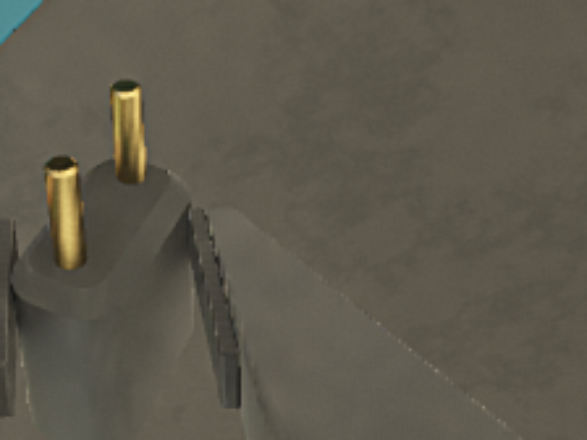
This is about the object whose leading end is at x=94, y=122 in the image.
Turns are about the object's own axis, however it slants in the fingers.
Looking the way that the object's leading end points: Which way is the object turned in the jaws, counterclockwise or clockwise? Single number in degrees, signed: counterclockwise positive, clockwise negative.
29

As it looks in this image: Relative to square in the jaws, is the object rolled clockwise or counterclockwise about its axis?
Clockwise
